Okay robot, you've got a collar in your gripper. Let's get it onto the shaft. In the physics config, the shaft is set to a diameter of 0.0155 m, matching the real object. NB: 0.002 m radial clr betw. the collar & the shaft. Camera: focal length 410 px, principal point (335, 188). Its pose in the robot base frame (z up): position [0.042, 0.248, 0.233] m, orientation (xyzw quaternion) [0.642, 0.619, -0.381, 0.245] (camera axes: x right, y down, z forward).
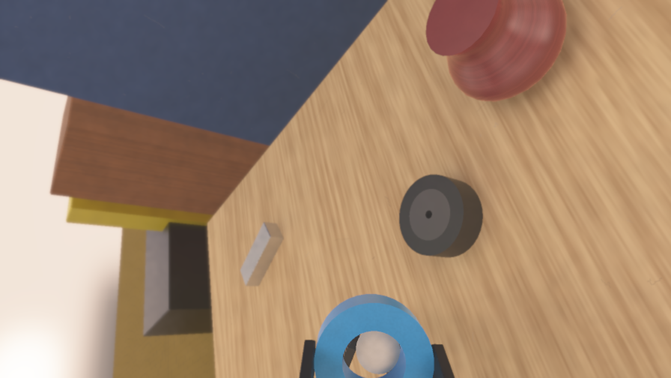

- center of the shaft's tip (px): (377, 350)
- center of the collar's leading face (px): (371, 348)
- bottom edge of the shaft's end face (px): (378, 374)
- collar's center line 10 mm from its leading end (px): (373, 360)
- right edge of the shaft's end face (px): (400, 350)
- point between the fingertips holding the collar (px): (372, 353)
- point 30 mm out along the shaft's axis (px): (379, 360)
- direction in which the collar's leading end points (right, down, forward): [0.01, 0.02, 1.00]

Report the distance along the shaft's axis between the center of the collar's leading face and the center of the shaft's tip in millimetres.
Unclear from nearly end-on: about 0 to 12 mm. A side view would settle it.
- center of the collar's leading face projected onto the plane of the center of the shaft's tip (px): (371, 346)
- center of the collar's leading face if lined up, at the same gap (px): (378, 352)

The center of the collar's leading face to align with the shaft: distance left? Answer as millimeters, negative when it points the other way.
-2.4

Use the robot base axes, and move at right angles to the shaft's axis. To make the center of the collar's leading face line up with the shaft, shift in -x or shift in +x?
+x

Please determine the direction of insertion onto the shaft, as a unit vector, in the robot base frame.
[0.10, -0.73, -0.67]

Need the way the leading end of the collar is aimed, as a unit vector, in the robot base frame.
[-0.16, -0.78, -0.60]

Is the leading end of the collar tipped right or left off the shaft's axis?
left

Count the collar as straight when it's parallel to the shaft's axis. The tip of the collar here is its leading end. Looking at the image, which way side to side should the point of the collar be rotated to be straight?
Right

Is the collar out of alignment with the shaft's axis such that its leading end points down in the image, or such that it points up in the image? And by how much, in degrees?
15° up
